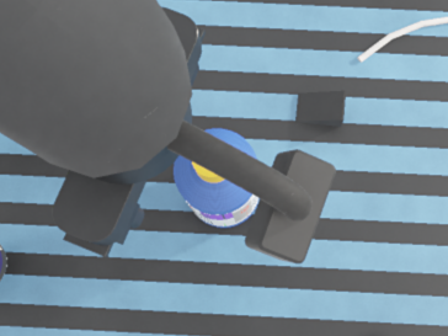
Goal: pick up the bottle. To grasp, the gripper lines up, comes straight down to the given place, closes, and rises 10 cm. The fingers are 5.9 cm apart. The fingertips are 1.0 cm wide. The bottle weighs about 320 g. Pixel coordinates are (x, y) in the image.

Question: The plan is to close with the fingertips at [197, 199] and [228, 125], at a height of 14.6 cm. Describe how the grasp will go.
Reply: It's held firmly, and lifts cleanly.
